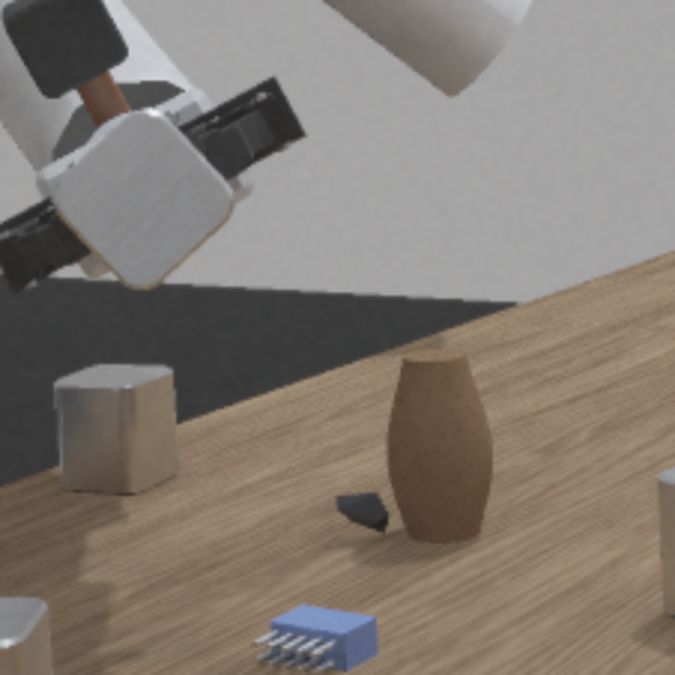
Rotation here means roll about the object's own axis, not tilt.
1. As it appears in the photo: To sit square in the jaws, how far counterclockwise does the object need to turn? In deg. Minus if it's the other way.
-14

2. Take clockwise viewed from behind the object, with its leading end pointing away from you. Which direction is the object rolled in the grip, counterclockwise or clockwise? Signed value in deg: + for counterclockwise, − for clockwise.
-14
